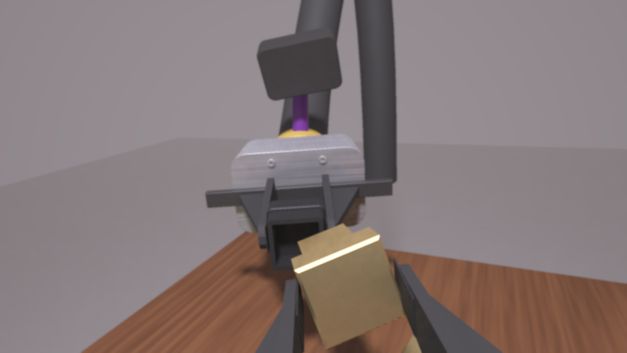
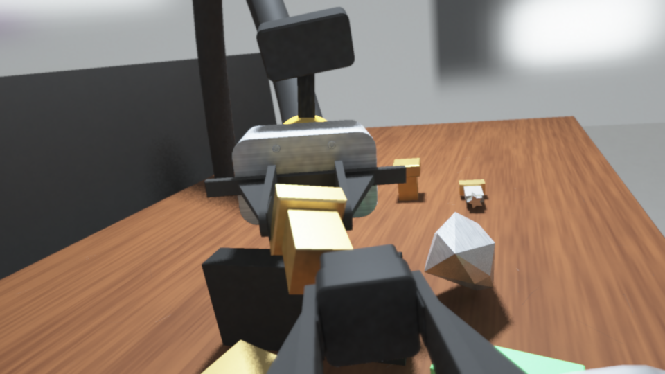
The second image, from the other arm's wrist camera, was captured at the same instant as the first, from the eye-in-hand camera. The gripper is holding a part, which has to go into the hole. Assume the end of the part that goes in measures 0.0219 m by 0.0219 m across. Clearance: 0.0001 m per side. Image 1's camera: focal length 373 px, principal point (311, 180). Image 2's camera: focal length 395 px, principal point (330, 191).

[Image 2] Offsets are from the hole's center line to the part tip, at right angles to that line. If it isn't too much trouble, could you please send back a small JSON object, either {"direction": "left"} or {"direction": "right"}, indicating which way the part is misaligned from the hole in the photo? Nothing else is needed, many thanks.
{"direction": "left"}
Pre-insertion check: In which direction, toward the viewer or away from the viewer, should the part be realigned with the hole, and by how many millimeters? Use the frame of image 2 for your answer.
Toward the viewer, 0.7 mm
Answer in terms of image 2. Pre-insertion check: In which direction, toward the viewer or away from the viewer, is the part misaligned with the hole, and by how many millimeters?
Away from the viewer, 0.7 mm
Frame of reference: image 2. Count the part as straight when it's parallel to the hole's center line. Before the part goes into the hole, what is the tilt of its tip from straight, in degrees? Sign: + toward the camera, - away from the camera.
-10°
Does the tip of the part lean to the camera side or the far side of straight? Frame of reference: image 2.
It leans to the far side, by 10°.
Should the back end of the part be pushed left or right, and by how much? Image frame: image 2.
Right, 8°
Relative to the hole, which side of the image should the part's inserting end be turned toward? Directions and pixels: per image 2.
Left
